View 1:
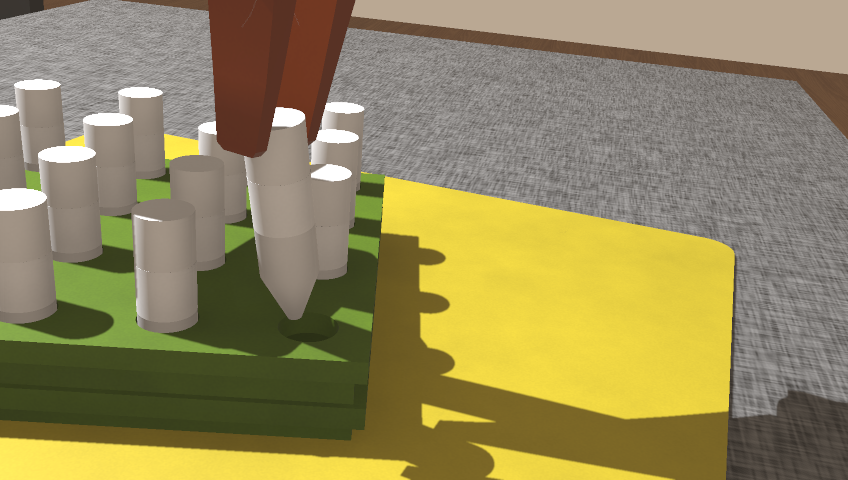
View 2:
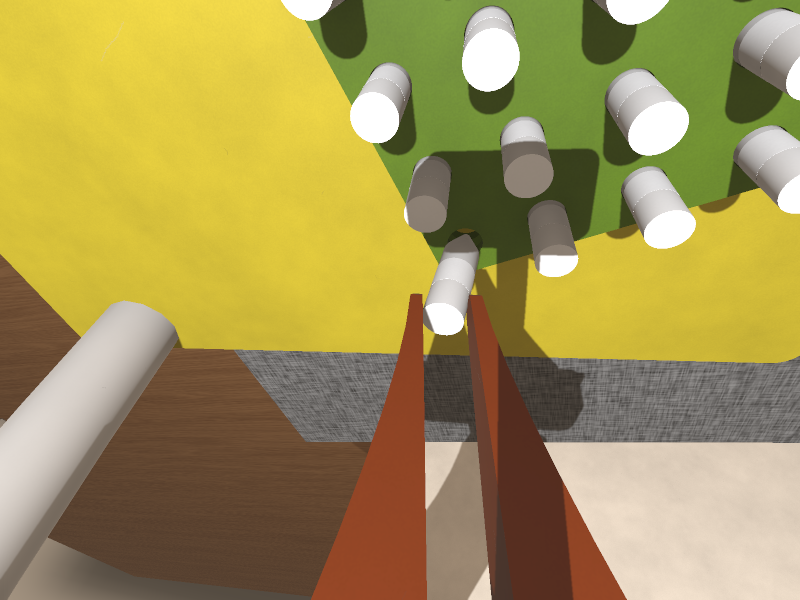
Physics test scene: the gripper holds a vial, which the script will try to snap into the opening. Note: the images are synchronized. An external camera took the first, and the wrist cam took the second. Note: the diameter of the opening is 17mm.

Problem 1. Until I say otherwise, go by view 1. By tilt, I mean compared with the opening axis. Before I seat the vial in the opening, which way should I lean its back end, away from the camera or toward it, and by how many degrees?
Away from the camera, by 5 degrees.
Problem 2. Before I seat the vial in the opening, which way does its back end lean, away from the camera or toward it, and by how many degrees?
Toward the camera, by 5 degrees.
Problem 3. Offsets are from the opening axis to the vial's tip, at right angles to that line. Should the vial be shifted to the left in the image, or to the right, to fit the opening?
It should be shifted to the right.
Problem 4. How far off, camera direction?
2.5 mm too far from the camera.
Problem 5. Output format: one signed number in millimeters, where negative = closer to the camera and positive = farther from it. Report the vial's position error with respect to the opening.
2.5
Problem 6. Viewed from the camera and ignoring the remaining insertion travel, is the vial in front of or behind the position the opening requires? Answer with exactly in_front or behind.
behind
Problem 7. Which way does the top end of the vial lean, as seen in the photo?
Left
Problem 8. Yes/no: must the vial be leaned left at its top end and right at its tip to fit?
no
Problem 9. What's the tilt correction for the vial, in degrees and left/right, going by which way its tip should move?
7° left
